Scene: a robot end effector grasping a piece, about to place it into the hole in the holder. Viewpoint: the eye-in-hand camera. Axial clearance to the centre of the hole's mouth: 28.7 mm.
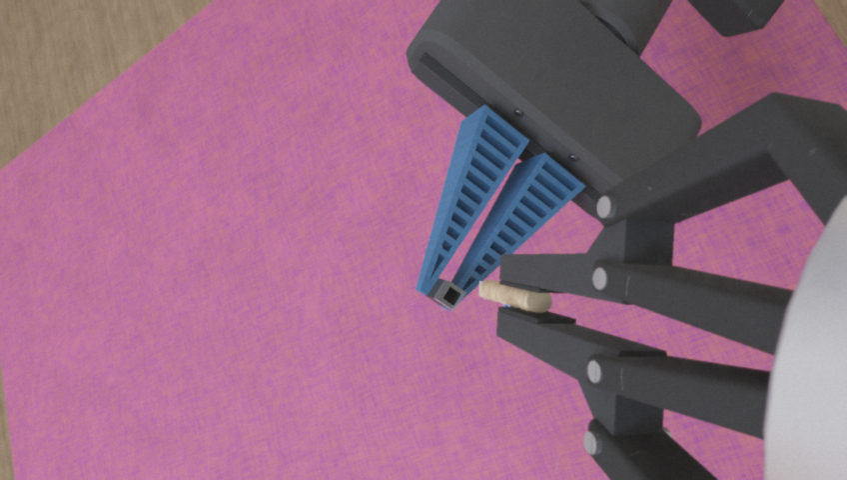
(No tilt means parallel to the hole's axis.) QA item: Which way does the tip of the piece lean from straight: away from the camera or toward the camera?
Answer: The tip leans 3° away from the camera.
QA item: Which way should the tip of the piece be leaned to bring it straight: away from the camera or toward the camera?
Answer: The tip should be leaned 3° toward the camera.
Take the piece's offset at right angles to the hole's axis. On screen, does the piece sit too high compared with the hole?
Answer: Yes
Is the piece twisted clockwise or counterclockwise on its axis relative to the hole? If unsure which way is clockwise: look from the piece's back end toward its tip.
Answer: Counterclockwise
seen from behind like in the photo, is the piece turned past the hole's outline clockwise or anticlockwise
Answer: anticlockwise
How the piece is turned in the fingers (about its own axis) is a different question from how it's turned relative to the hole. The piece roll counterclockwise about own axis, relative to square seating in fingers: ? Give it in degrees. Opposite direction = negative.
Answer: 1
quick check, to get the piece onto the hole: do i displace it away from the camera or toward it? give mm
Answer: toward the camera, 1.7 mm
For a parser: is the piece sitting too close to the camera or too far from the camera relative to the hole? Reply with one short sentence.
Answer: It is too far from the camera.
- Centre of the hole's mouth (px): [452, 296]
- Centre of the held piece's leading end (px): [485, 288]
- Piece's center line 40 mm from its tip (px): [532, 299]
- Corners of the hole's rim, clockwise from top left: [450, 286], [461, 293], [453, 305], [442, 298]
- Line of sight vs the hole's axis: 20 deg
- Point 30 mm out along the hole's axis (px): [478, 304]
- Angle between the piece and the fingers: 4 deg
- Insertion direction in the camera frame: [-0.29, -0.02, 0.96]
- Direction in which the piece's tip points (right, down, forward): [-0.25, 0.00, 0.97]
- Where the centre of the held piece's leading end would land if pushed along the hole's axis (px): [459, 282]
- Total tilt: 3 deg
